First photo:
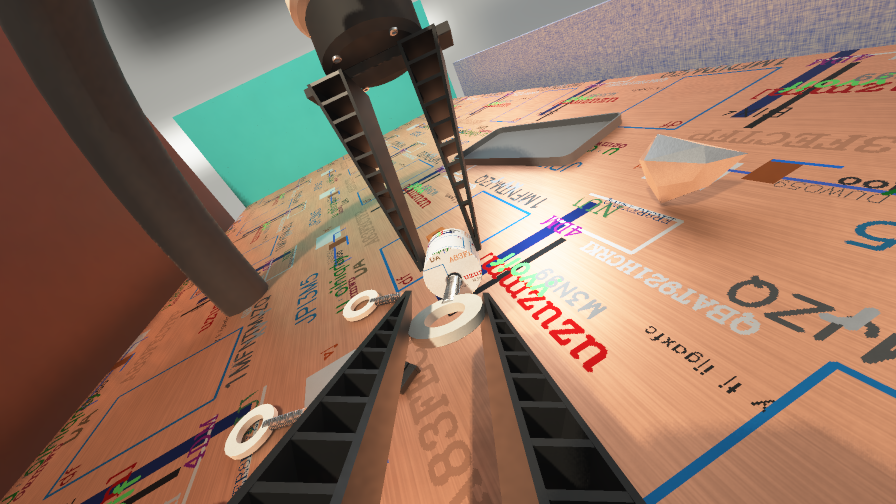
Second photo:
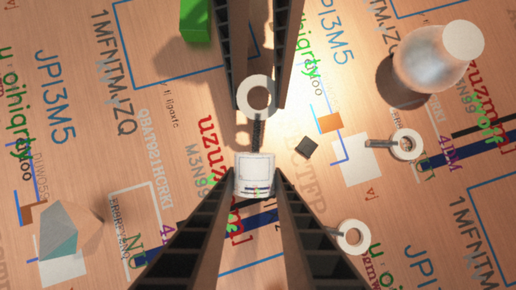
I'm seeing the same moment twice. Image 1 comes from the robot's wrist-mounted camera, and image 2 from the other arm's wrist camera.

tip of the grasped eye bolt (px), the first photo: (454, 280)
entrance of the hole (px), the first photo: (454, 280)
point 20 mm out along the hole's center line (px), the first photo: (455, 298)
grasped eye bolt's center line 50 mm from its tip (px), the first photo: (445, 325)
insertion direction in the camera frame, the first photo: [0.01, -0.40, 0.92]
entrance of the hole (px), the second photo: (255, 152)
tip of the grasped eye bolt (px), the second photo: (255, 152)
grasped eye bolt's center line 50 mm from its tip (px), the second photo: (259, 90)
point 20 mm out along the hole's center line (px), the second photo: (255, 128)
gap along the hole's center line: 1 mm
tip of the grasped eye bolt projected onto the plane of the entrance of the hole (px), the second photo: (255, 152)
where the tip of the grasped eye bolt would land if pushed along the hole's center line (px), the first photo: (454, 280)

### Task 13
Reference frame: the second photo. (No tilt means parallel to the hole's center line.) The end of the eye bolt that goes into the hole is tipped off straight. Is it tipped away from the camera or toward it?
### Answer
away

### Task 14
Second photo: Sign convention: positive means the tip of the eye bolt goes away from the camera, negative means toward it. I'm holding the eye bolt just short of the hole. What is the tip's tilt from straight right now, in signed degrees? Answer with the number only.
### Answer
7

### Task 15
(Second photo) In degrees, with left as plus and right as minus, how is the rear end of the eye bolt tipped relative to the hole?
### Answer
-3°

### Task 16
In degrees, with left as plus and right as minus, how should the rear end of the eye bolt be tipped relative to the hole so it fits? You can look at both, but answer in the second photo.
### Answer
+3°
